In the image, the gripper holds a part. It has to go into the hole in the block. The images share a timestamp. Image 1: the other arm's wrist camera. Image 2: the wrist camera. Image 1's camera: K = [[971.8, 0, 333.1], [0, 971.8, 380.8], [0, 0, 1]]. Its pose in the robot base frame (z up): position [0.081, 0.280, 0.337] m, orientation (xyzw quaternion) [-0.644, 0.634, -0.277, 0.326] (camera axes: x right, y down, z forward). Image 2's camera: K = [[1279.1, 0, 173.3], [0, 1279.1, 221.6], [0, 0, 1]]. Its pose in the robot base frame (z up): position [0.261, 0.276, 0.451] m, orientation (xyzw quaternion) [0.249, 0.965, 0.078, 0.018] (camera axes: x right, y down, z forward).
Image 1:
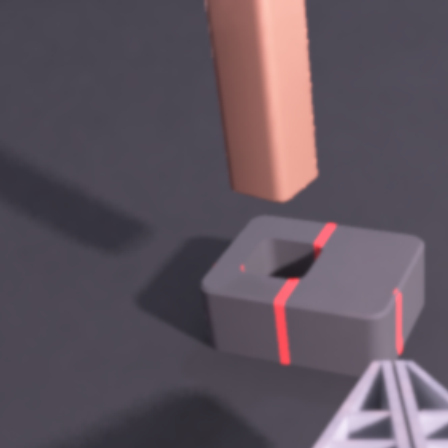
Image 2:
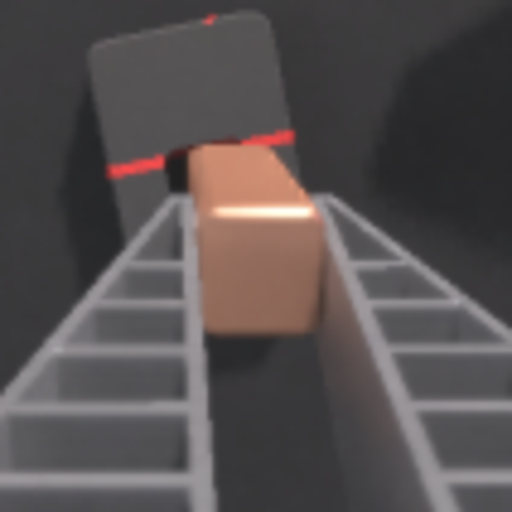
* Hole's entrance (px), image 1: (282,258)
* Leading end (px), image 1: (274,183)
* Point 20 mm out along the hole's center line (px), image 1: (274,179)
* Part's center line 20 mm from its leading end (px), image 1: (264,92)
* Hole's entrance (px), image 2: (210,184)
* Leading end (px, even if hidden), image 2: (231,189)
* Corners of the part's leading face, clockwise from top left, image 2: (191,149), (271,149), (270,228), (191,228)
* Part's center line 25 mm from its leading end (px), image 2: (239,211)
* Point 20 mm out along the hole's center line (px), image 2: (214,200)
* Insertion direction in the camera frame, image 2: [0.00, -0.16, 0.99]
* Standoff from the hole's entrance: 20.7 mm
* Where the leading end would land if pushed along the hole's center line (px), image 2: (226,174)
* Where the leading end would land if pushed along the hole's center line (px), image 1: (282,266)
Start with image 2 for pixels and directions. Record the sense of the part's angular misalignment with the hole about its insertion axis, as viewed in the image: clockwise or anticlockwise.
clockwise
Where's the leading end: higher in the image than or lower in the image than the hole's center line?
Higher
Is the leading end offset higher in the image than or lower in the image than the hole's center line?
Higher
